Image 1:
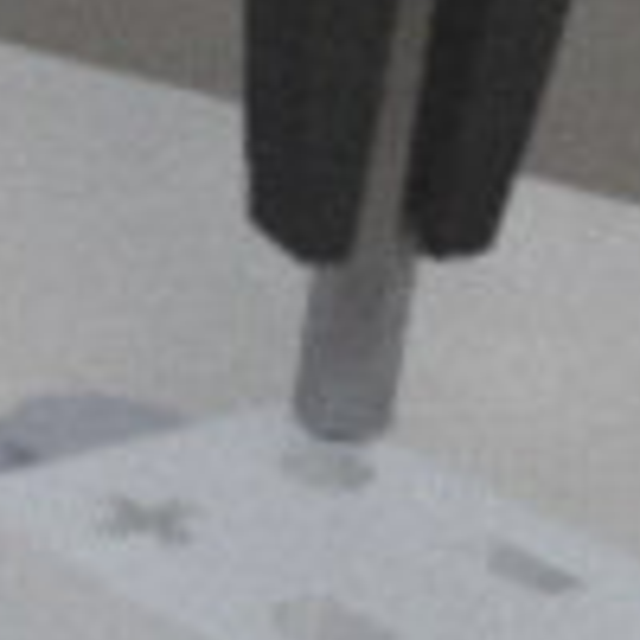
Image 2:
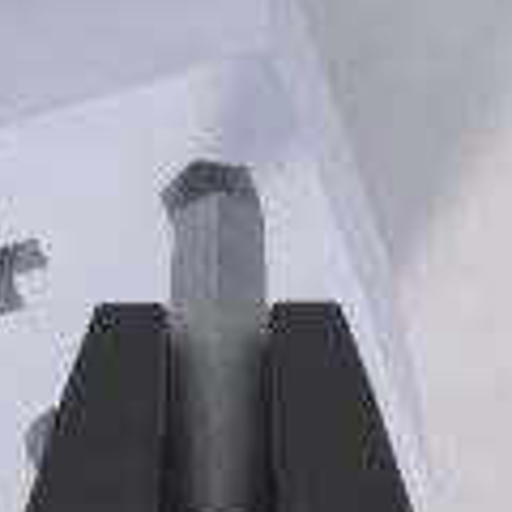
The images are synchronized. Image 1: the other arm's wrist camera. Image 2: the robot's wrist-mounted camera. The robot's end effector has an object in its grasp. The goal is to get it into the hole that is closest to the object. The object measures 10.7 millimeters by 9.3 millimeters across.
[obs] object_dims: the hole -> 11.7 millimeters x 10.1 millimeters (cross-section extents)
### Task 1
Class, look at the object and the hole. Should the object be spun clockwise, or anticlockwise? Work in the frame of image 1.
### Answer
anticlockwise

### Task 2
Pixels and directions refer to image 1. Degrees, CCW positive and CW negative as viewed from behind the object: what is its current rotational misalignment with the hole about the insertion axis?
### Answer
-19°

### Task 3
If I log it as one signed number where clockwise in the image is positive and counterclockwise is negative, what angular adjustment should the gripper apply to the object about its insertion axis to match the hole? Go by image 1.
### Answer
-19°

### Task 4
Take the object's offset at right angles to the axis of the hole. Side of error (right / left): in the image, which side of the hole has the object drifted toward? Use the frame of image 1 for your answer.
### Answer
Right

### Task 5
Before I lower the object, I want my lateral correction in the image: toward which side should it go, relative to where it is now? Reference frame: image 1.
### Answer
The left.

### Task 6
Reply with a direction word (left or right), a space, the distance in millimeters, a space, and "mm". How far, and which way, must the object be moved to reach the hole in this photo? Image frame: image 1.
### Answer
left 0.8 mm
